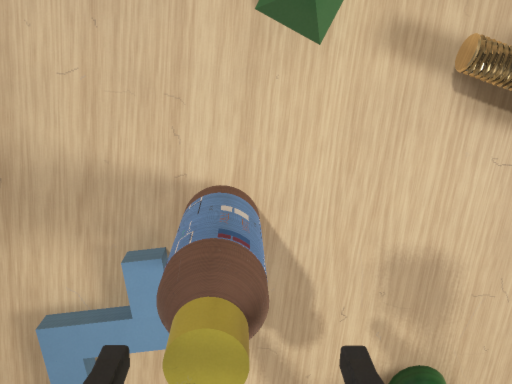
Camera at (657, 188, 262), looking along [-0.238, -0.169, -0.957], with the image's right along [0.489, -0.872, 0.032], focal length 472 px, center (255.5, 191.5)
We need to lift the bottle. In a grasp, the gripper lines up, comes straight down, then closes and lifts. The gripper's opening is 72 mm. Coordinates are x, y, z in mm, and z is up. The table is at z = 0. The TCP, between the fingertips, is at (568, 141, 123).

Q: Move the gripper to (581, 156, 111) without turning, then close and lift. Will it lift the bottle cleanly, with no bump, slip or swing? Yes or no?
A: No
